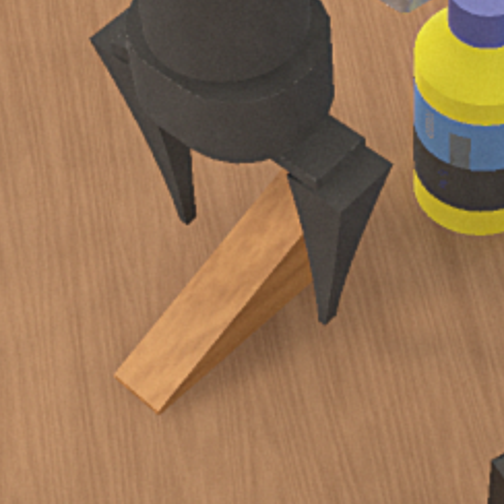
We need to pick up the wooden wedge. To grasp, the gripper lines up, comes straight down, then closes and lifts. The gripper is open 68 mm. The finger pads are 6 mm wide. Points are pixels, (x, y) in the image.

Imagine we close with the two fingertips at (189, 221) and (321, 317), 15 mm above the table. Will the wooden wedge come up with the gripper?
Yes
